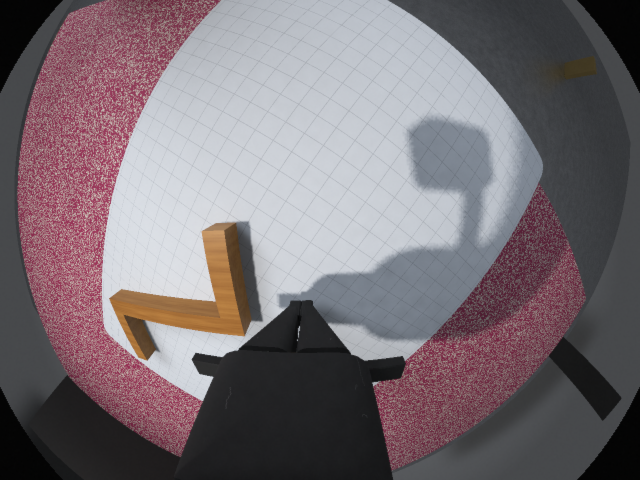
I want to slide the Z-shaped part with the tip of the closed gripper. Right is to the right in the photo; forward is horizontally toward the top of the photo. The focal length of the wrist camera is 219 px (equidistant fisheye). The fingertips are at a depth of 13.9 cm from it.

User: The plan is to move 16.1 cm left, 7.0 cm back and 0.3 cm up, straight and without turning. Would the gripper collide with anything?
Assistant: Yes.

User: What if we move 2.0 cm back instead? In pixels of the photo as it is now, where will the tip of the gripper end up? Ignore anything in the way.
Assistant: [303, 328]
